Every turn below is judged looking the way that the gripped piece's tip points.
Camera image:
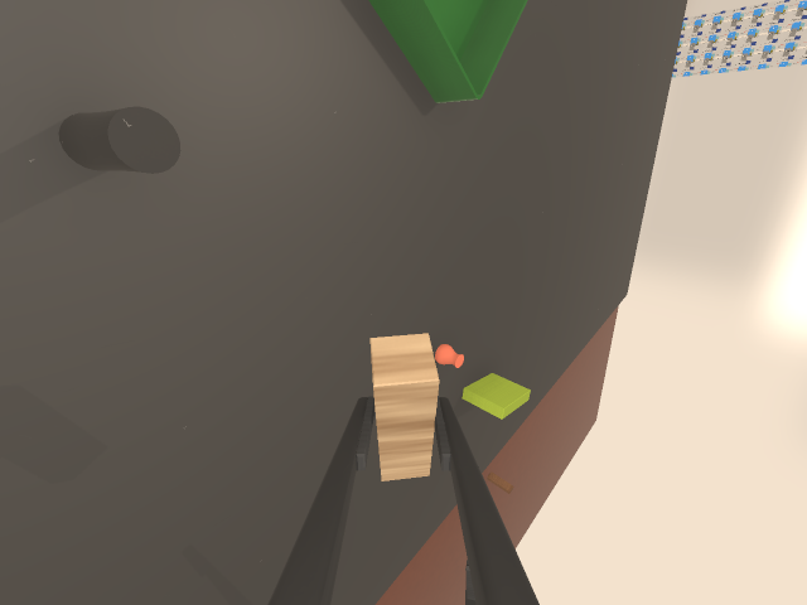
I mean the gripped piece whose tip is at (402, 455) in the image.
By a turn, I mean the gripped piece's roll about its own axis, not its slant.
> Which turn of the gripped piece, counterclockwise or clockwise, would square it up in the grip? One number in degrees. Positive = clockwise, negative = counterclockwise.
+7
